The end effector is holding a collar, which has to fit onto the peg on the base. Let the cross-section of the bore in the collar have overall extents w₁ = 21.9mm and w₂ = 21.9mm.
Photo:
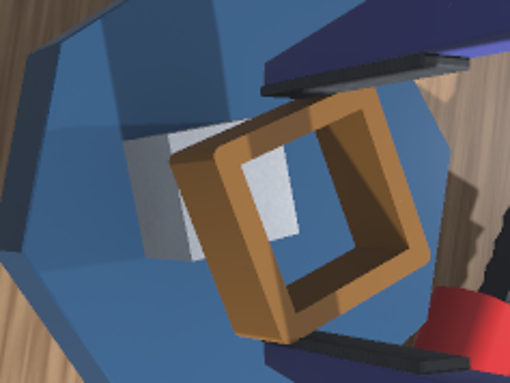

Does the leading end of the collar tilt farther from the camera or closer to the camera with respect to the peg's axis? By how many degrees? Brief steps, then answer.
If it were straight, the collar would be seen about 31° from end-on
It's seen about 33° from end-on
Its rear end leans 33 - 31 = 2° farther from the camera, so its leading end points closer to the camera
Final answer: Closer, 2 degrees
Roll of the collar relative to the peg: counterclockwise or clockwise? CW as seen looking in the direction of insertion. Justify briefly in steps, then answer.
Across its leading end, its midline runs from (245, 120) to (310, 296)
Matched to the peg, that would run from (260, 116) to (296, 303)
So it's rolled about 11° counterclockwise
Final answer: Counterclockwise
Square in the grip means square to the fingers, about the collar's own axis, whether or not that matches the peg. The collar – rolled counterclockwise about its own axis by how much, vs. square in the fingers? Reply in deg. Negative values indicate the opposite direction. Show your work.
Across its leading end, its midline runs from (245, 120) to (310, 296)
Square in the fingers, that would run from (277, 114) to (279, 306)
So it's rolled about 23° counterclockwise
Final answer: 23
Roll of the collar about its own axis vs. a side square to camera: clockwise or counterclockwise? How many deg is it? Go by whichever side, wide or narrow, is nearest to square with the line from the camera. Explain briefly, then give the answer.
Across its leading end, its midline runs from (245, 120) to (310, 296)
Square to the camera, that would run from (275, 114) to (281, 306)
So it's rolled about 22° counterclockwise
Final answer: Counterclockwise, 22 degrees
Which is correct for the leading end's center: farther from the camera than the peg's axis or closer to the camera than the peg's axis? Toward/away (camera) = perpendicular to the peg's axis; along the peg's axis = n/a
Closer
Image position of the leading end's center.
(278, 210)
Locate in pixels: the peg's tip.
(235, 185)
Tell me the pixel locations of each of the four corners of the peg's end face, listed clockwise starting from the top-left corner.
(167, 134), (277, 113), (299, 233), (192, 261)
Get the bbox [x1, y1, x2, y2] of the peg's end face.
[167, 113, 299, 261]
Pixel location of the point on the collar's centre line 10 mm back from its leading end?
(316, 209)
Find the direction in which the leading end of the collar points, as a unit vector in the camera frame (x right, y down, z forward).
[-0.55, 0.01, 0.84]
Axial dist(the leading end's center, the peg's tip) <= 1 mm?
No
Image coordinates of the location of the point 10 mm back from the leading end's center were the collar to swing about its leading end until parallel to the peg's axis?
(314, 210)
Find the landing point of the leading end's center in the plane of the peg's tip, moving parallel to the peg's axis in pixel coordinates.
(218, 210)
